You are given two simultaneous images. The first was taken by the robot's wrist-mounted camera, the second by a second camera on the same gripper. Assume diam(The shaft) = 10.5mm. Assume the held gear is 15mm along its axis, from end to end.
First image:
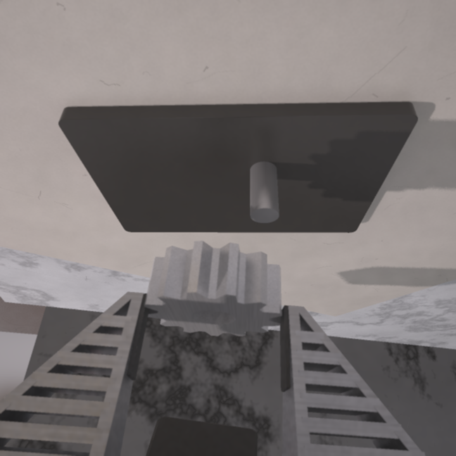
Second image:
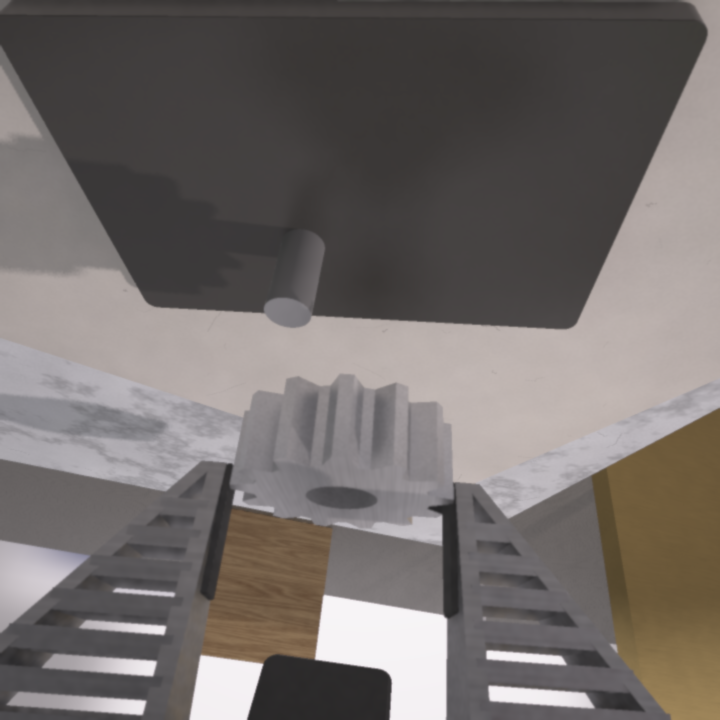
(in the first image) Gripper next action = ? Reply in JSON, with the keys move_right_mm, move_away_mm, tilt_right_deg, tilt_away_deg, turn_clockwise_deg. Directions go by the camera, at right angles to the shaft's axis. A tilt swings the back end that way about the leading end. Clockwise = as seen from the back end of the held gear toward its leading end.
{"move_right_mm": 15.9, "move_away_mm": 4.2, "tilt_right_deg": 2, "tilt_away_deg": 2, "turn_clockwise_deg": 0}
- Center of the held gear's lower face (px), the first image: (217, 272)
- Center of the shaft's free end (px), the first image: (264, 215)
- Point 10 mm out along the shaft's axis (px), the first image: (265, 240)
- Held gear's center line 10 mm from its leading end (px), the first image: (214, 302)
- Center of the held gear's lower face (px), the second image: (347, 425)
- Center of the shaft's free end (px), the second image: (287, 313)
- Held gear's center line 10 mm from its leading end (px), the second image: (343, 473)
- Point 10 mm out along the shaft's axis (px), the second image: (279, 350)
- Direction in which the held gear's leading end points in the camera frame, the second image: [0.06, -0.84, 0.54]
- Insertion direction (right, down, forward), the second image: [0.10, -0.81, 0.57]
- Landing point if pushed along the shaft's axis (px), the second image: (360, 329)
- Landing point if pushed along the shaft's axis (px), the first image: (220, 209)

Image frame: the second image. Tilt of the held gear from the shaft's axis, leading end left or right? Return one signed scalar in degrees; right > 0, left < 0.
-2.4

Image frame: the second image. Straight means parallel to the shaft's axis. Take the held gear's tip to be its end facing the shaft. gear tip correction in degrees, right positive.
2.4
